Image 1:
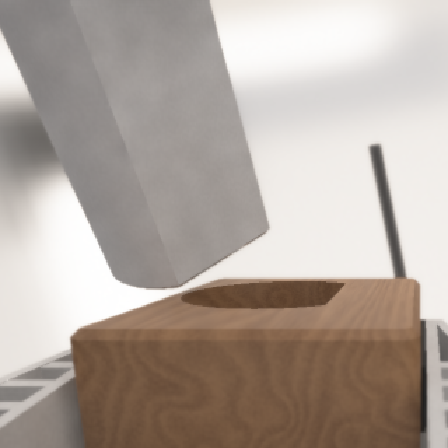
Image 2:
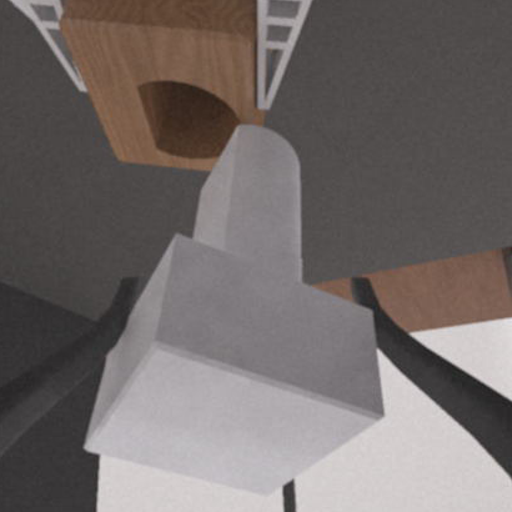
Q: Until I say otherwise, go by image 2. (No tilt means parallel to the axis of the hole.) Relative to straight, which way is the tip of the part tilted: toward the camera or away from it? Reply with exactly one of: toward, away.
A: away
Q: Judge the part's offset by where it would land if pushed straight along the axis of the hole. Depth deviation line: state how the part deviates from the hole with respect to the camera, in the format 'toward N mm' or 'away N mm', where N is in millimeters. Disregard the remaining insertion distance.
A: away 7 mm
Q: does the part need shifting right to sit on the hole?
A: no
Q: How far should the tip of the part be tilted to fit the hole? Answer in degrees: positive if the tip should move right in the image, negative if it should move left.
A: +2°
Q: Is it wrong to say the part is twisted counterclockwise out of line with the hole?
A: Yes
